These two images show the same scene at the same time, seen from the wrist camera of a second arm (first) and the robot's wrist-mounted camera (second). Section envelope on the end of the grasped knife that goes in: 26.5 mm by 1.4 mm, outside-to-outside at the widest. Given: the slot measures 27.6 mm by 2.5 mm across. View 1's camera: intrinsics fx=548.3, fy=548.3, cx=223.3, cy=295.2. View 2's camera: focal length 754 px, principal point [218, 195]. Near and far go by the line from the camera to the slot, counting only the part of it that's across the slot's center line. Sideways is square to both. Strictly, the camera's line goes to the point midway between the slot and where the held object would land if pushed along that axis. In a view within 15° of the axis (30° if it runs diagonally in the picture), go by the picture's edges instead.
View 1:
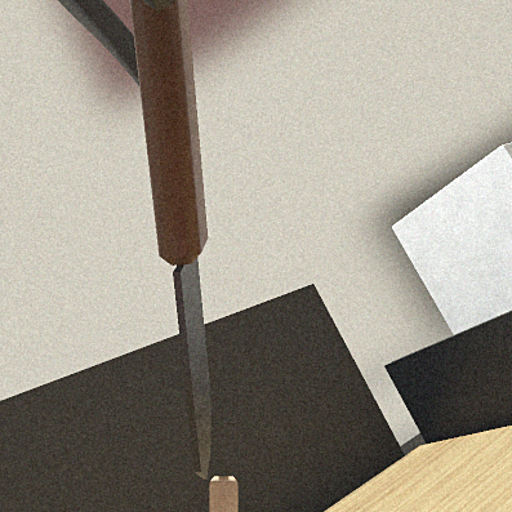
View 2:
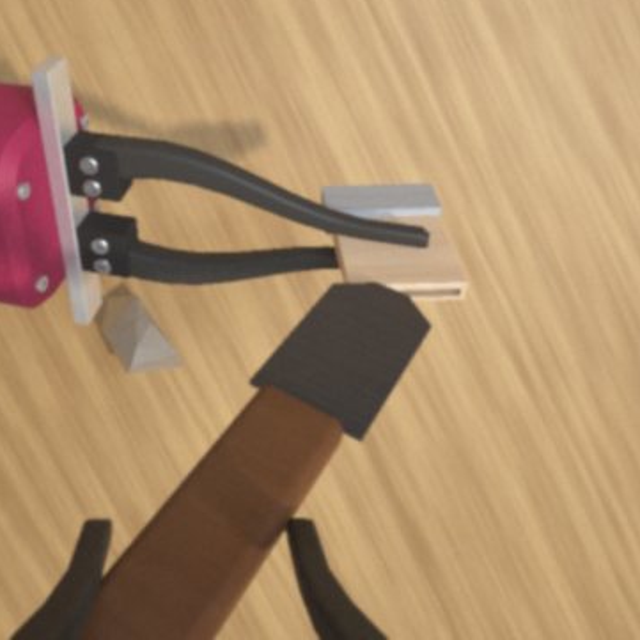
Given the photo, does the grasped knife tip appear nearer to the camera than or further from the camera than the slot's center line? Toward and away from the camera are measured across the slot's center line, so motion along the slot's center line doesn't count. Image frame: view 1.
nearer

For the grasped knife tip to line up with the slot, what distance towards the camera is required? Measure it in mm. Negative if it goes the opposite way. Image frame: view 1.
-5

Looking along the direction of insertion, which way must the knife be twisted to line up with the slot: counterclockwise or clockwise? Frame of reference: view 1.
counterclockwise

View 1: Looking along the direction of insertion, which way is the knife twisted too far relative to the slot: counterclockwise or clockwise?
clockwise

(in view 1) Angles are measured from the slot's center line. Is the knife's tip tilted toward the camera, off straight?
No.

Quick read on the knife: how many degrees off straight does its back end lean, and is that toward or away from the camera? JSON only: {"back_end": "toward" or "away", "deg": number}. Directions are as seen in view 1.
{"back_end": "toward", "deg": 34}

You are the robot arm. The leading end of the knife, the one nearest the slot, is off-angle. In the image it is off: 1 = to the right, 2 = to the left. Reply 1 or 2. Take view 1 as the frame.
1

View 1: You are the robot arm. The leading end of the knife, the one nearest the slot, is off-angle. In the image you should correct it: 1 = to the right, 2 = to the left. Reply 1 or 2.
2

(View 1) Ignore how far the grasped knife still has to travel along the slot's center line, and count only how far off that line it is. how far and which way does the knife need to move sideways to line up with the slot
4 mm right

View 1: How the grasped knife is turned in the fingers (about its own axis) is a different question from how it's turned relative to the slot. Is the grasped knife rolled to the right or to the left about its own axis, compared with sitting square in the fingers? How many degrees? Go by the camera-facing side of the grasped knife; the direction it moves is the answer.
4° left
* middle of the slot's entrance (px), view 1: [223, 478]
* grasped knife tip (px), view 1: [206, 467]
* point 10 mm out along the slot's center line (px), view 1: [223, 435]
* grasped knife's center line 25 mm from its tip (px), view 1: [197, 367]
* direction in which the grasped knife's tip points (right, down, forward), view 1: [0.08, 0.95, 0.29]
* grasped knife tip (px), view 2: [392, 289]
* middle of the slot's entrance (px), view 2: [407, 293]
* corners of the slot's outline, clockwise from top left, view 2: [355, 291], [461, 288], [459, 296], [355, 298]
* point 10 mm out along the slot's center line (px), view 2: [416, 320]
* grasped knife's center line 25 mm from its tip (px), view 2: [352, 343]
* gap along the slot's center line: 3 mm
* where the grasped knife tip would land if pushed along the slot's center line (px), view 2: [390, 283]
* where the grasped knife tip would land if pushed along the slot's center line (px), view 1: [206, 479]

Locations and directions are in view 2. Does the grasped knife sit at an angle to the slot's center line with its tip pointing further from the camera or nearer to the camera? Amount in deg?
17° further

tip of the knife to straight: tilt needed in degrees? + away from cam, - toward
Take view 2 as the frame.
-17°
